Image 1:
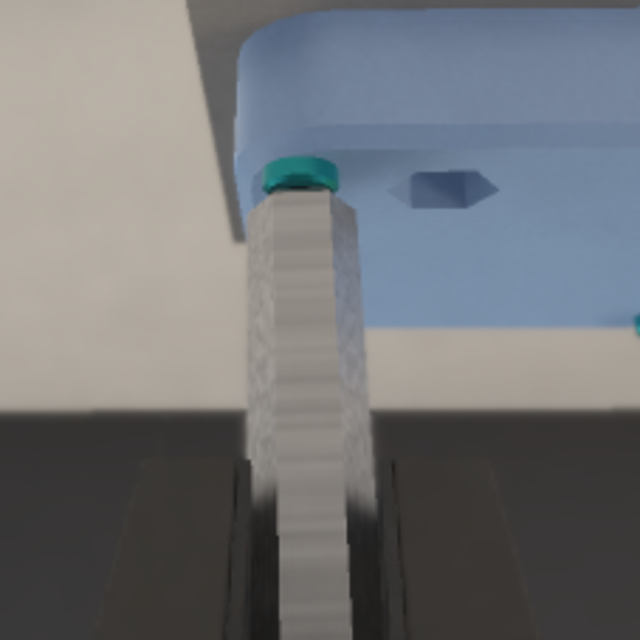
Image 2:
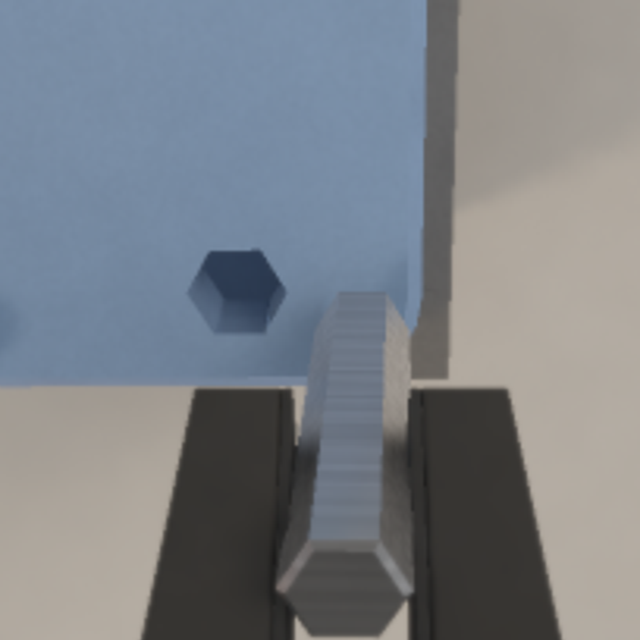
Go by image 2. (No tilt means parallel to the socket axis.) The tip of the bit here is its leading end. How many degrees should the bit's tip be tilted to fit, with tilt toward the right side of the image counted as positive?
-2°
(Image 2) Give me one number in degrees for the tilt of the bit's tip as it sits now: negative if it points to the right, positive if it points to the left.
-2°
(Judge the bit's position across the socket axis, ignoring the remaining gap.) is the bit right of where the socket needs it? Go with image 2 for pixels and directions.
yes
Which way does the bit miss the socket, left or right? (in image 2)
right
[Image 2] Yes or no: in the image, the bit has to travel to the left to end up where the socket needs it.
Yes
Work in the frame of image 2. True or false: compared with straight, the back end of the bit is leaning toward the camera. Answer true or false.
false
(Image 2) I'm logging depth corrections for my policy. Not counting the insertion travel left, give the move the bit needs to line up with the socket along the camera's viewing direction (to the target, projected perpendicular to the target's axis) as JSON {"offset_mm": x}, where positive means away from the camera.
{"offset_mm": -1.1}
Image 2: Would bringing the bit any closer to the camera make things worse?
No
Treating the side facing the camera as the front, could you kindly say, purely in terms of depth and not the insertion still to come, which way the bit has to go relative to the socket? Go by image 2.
Toward the front
